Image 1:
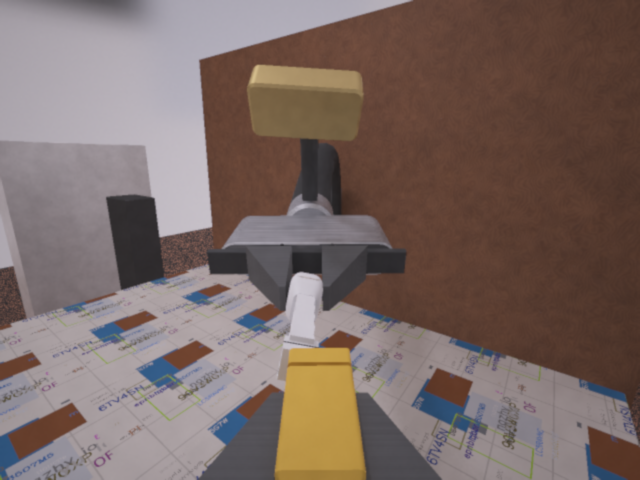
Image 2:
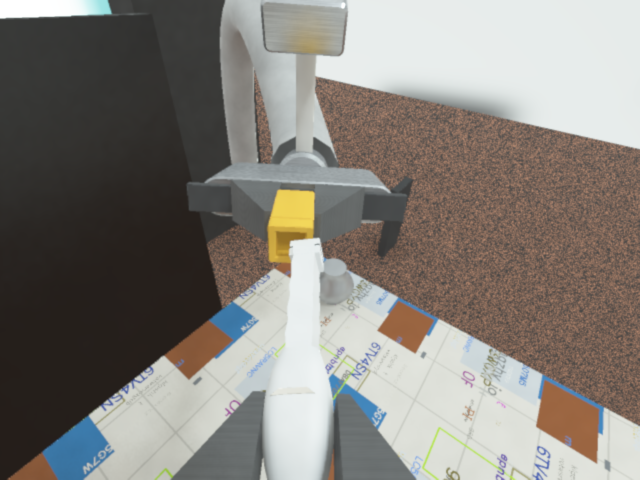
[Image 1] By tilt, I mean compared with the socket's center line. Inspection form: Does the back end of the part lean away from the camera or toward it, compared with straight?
The back end leans 12° away from the camera.
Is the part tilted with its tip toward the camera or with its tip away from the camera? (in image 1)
It's tilted 12° with its tip toward the camera.
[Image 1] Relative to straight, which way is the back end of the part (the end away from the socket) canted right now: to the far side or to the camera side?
Far side
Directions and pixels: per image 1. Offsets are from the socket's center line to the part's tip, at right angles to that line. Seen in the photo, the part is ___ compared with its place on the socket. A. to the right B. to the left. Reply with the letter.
B
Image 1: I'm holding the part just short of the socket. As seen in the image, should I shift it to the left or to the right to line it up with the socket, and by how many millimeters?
To the right, 8 mm
